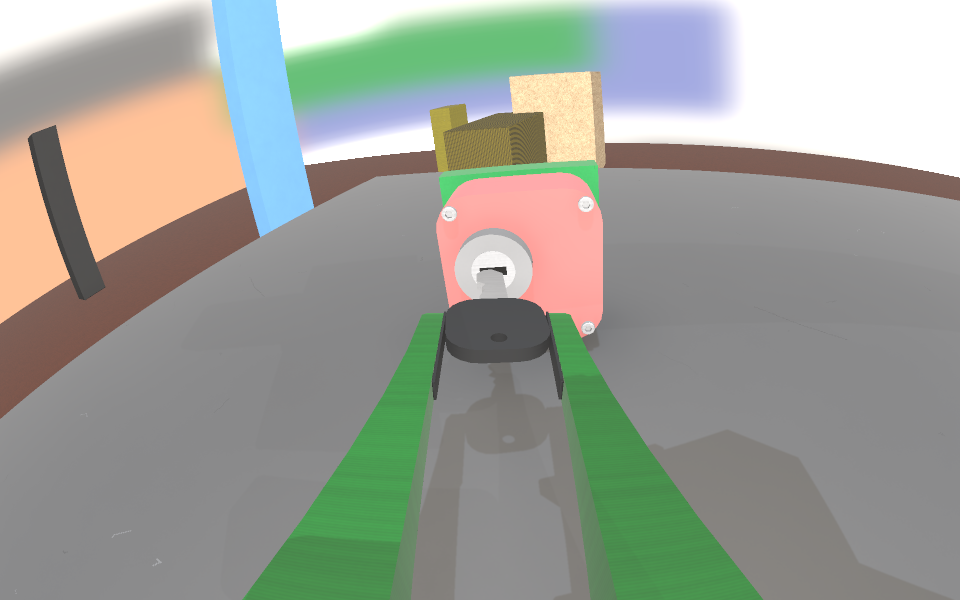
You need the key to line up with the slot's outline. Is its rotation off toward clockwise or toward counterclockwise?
It's off toward clockwise.
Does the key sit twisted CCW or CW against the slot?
It sits twisted 6° CW.
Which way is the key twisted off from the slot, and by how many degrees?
Clockwise, 6°
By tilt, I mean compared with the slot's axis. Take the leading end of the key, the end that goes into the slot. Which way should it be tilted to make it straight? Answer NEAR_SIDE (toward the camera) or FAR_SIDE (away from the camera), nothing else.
NEAR_SIDE
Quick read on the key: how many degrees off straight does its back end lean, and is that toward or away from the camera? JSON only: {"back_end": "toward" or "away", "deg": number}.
{"back_end": "toward", "deg": 3}
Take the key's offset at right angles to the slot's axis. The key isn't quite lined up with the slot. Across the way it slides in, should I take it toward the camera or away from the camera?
away
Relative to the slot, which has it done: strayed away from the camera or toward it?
toward
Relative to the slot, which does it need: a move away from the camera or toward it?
away
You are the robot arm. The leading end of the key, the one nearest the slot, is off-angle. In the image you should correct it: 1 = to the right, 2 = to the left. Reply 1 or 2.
1
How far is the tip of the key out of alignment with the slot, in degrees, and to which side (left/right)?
8 degrees, left
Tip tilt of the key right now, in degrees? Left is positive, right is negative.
+8°
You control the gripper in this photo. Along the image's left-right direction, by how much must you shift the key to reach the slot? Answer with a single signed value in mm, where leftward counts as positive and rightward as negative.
-1 mm
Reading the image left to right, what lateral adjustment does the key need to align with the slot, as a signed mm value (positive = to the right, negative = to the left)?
+1 mm
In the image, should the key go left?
No
